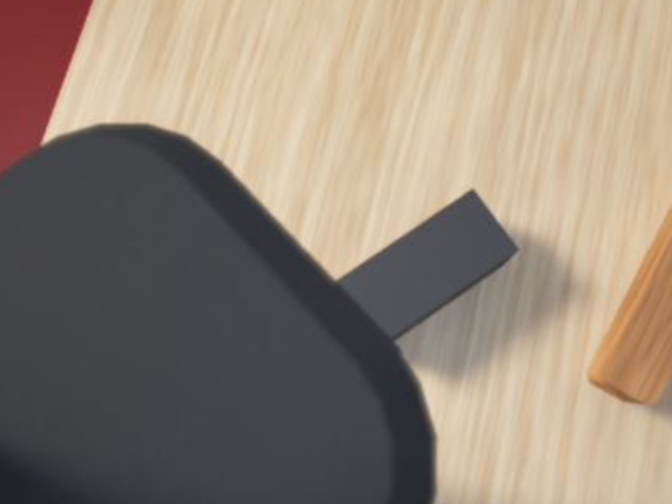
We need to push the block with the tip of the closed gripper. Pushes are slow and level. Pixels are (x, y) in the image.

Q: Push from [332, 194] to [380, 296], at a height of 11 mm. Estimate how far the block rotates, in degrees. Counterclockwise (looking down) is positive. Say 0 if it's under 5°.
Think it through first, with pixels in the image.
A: In the image, it goes mostly down.
The center of mass is at [422, 274].
The push's line passes left of the center of mass.
Pushing down, left of the center of mass, turns it counterclockwise.
Answer: 32
